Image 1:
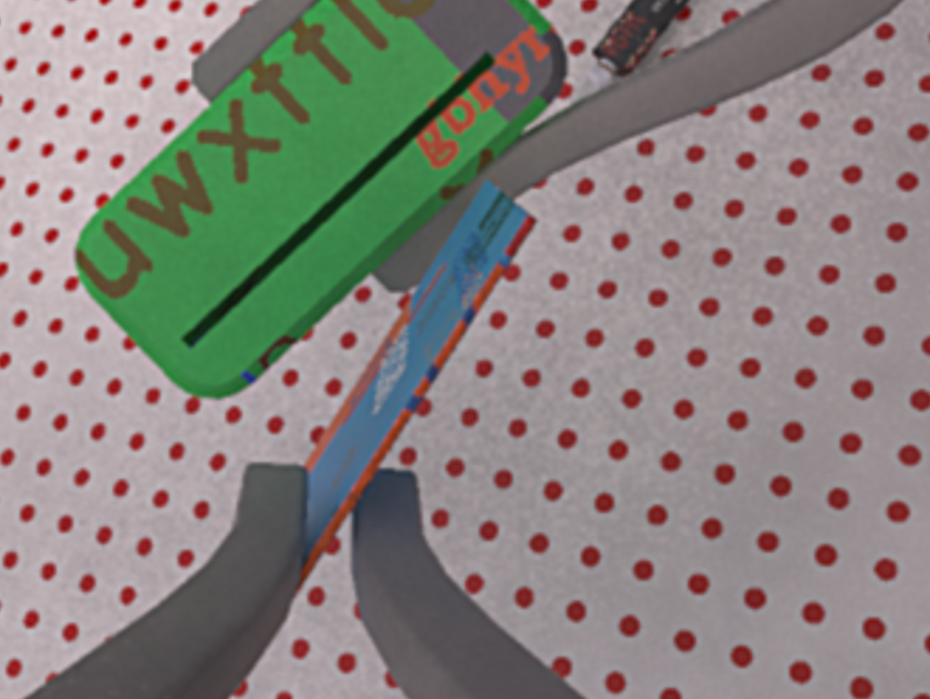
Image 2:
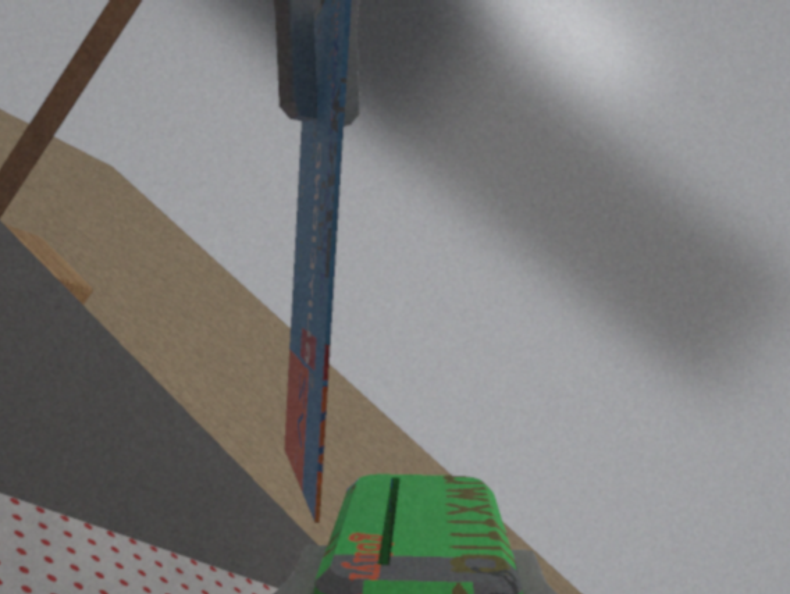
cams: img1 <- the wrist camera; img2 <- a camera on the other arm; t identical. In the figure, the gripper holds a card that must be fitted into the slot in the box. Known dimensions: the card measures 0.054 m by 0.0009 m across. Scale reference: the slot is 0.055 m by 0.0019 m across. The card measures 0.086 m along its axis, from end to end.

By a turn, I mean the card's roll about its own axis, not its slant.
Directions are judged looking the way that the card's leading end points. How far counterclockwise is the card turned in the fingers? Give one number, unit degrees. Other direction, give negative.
-30
